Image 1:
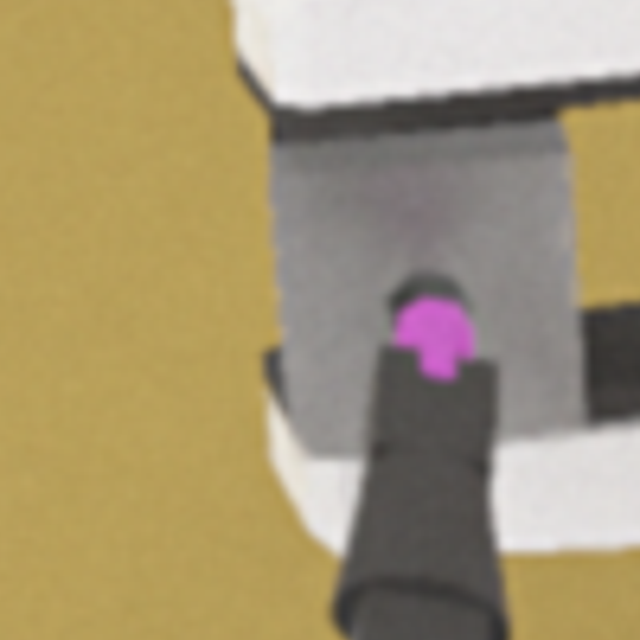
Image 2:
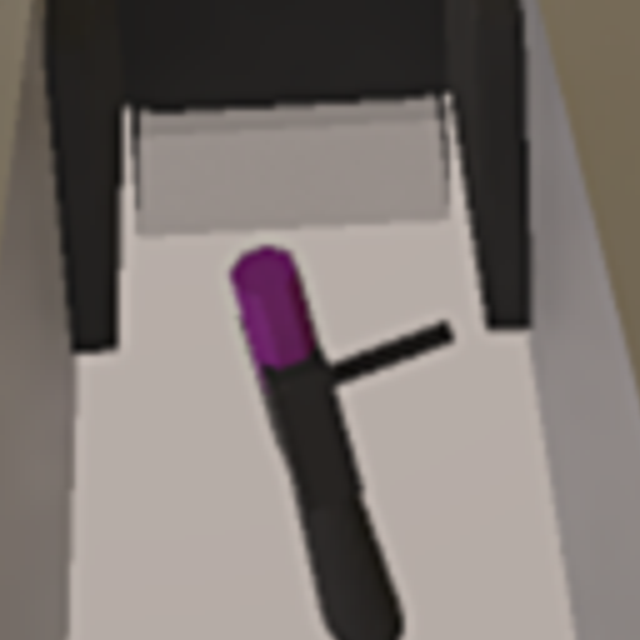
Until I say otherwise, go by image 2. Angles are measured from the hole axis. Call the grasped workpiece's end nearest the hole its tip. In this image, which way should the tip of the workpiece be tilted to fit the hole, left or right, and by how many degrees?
Right, 8.6 degrees
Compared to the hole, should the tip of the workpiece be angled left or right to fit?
Right.
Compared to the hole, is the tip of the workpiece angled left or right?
Left.
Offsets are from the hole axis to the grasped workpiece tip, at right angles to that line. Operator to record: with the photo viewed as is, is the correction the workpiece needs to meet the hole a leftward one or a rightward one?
Rightward
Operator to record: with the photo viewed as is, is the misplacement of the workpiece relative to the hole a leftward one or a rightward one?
Leftward
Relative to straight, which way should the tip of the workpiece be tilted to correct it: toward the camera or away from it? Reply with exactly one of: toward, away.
away
